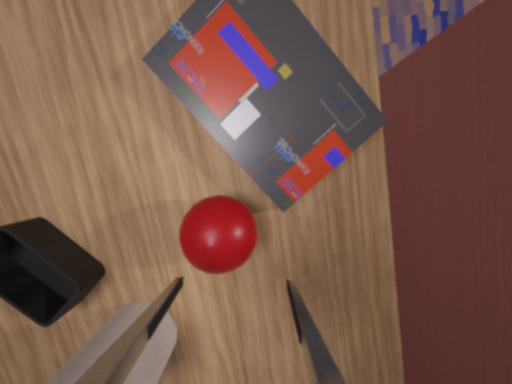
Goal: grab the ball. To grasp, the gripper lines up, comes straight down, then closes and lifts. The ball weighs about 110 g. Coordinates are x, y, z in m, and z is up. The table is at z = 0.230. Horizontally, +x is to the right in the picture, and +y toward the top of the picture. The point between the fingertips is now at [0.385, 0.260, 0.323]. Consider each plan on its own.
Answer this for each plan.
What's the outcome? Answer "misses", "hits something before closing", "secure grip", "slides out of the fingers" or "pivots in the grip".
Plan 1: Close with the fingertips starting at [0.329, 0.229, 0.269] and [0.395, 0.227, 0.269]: misses
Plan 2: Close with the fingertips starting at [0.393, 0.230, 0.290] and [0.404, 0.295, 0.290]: misses
